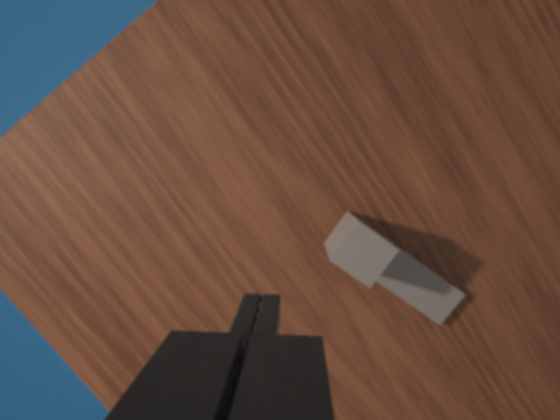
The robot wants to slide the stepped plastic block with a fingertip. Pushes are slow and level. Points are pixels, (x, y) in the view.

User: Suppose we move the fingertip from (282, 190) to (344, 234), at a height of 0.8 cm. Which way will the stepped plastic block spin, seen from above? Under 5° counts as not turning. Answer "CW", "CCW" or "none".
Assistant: none
